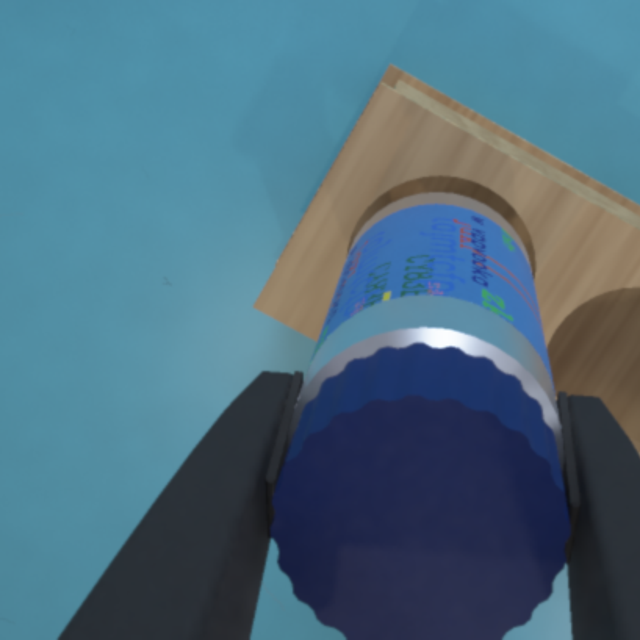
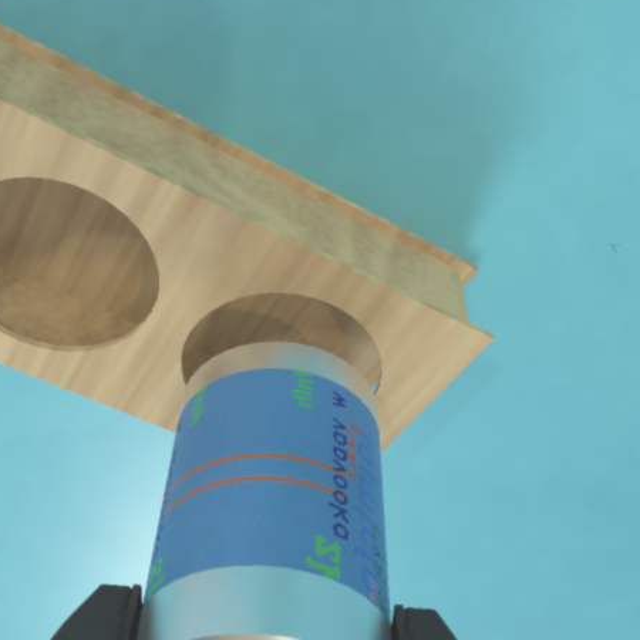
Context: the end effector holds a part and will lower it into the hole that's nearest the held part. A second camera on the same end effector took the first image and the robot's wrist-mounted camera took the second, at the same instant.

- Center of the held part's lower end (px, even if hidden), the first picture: [438, 277]
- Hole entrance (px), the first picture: [440, 266]
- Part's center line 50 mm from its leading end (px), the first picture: [427, 426]
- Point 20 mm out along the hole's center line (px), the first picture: [437, 310]
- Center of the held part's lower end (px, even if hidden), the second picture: [280, 406]
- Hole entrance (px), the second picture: [280, 371]
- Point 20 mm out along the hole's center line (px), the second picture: [275, 448]
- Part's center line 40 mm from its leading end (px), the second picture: [267, 595]
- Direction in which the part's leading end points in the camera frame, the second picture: [0.06, -0.62, 0.78]
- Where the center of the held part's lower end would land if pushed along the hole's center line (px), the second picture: [282, 376]
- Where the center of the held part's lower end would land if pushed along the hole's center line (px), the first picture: [439, 260]

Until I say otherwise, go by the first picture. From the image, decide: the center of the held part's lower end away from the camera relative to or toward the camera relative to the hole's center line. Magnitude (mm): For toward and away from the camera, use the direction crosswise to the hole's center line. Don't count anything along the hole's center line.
Toward, 1.3 mm

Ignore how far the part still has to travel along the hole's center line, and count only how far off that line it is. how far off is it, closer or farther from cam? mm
closer, 1.3 mm

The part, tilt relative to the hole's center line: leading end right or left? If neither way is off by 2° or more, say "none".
none

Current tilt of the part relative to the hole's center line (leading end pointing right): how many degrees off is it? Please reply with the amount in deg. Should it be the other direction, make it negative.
0
